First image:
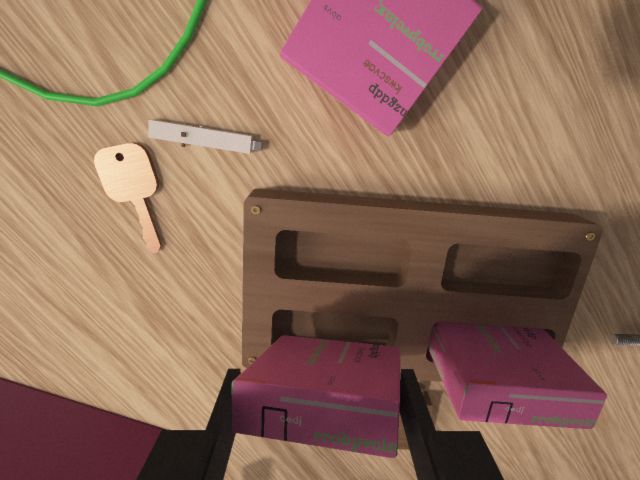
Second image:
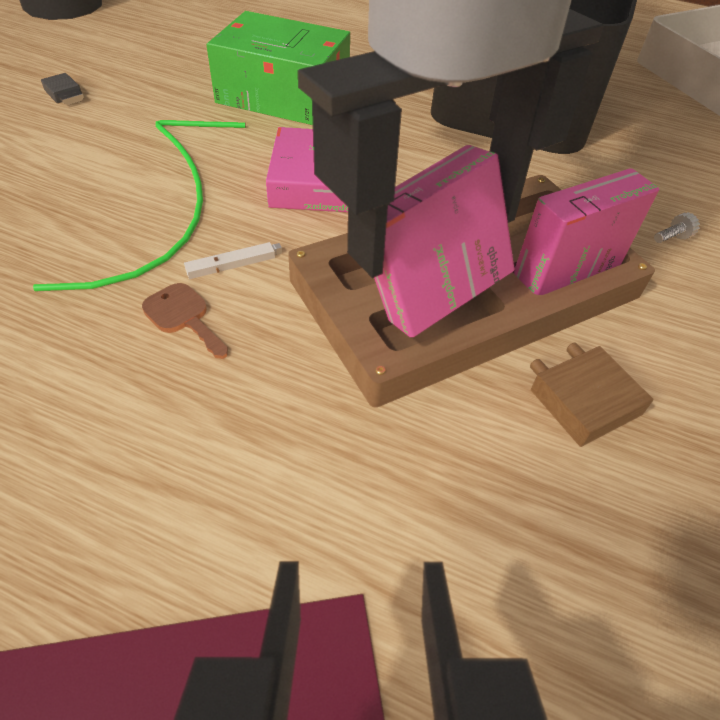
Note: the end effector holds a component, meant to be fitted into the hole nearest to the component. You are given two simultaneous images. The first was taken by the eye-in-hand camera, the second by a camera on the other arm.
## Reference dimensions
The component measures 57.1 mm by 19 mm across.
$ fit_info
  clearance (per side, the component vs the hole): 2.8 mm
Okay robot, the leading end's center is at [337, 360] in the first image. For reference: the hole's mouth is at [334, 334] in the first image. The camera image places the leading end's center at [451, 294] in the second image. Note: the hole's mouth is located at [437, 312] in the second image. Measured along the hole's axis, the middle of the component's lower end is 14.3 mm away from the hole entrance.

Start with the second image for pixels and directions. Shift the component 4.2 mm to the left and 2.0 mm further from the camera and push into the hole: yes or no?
No. Swing the component's rear end 21° to the right and 3° nearer to the camera, pivoting on its leading end. Turn it 5° clockwise, as seen from its rear end. Then make that move, and guide it straight in.
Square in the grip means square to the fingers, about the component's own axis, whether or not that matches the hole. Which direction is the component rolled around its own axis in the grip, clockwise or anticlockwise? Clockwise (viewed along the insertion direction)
Clockwise
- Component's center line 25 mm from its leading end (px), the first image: [327, 381]
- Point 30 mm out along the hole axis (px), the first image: [335, 375]
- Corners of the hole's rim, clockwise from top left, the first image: [272, 308], [399, 318], [392, 359], [270, 350]
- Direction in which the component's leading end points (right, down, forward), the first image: [0.21, -0.04, 0.98]
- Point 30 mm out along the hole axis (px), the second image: [448, 262]
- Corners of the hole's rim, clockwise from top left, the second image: [365, 315], [478, 275], [508, 308], [392, 353]
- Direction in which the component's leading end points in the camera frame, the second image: [0.29, 0.70, 0.65]
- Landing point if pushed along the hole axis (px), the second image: [446, 317]
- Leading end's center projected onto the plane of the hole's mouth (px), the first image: [336, 342]
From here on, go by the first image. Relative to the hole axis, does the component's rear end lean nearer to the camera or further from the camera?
Nearer
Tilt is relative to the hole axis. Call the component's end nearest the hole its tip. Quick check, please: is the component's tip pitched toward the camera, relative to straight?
No
